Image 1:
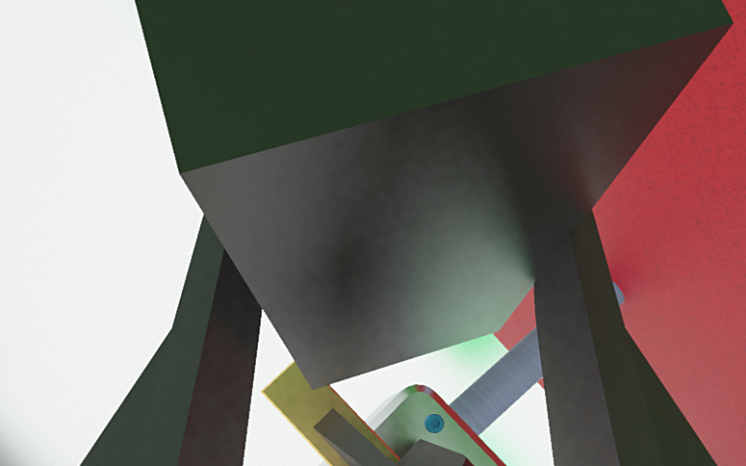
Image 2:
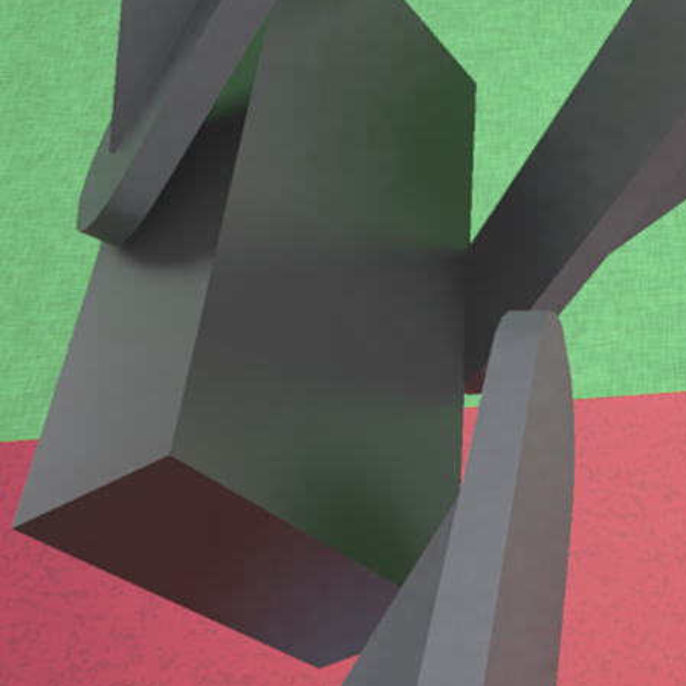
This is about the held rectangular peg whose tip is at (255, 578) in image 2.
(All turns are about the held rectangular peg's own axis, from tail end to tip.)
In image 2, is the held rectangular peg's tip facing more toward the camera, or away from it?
Toward
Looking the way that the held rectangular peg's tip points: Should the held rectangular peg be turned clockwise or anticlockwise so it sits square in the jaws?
Clockwise
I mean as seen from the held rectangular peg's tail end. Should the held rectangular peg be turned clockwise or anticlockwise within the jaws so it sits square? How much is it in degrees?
18° clockwise
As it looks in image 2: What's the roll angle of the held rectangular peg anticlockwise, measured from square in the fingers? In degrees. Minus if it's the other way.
-18
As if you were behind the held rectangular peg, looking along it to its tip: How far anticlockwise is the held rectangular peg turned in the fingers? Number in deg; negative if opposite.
18
